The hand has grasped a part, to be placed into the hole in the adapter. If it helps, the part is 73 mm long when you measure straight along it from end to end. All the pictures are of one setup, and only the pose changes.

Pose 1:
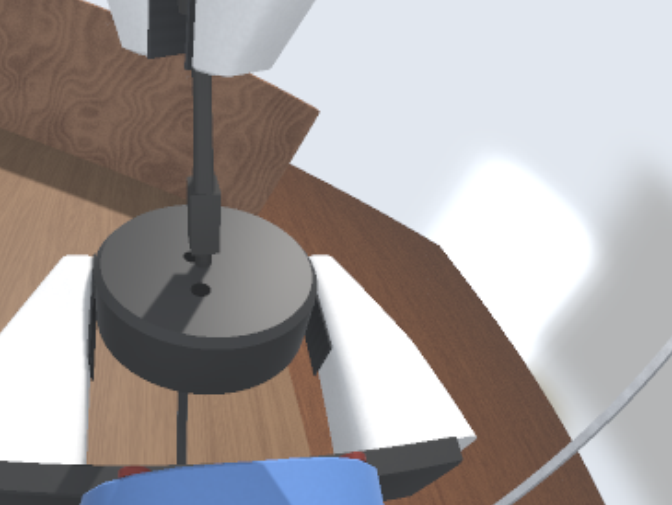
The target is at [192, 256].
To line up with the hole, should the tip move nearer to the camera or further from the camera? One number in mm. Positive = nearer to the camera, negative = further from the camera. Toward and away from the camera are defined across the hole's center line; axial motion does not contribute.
-2
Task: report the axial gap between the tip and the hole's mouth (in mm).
0 mm

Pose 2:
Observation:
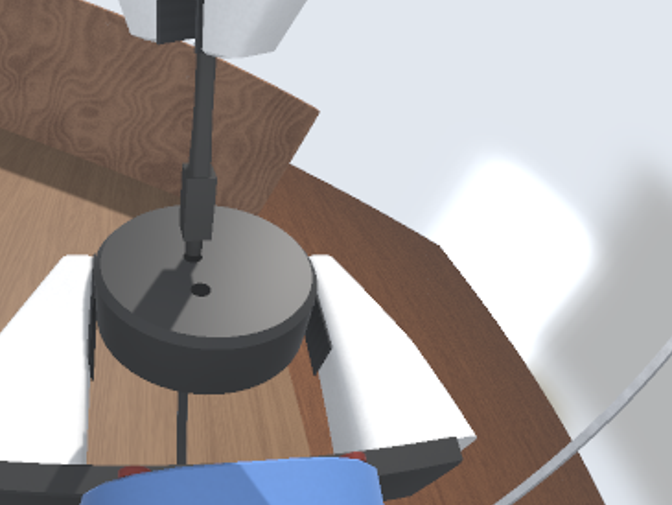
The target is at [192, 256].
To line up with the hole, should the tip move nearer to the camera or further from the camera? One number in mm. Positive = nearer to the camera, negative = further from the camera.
0
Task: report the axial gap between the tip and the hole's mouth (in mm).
2 mm

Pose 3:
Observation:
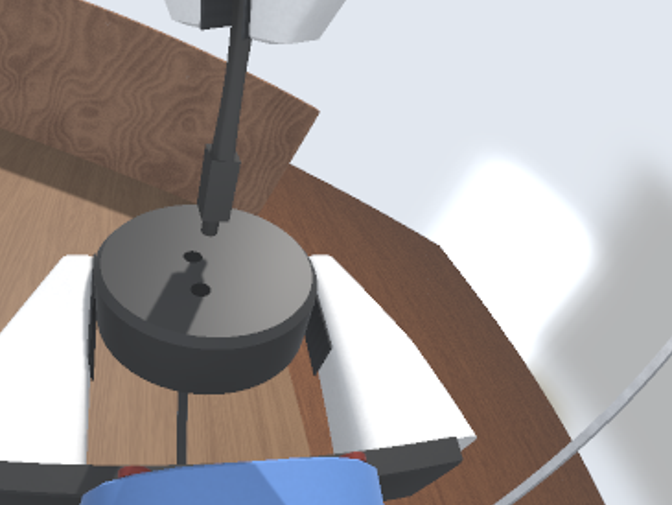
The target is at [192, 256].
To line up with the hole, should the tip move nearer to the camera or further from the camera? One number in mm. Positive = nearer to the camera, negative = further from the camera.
+4
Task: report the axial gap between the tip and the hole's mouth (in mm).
5 mm

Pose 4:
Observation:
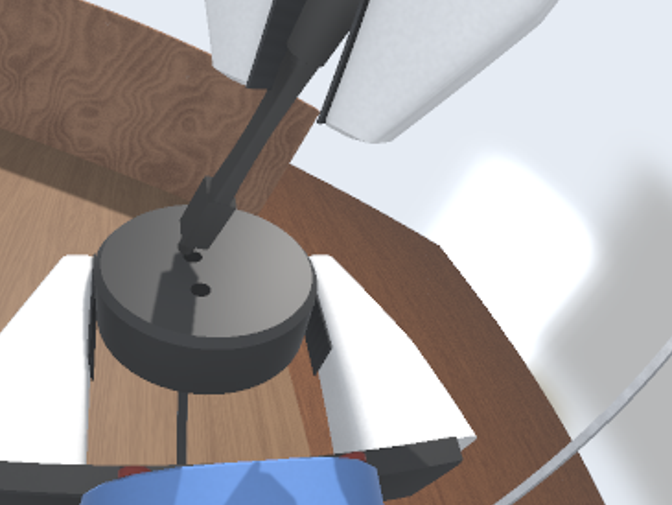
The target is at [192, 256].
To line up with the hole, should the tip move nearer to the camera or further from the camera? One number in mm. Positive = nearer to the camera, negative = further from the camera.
+2
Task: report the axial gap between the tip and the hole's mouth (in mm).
1 mm
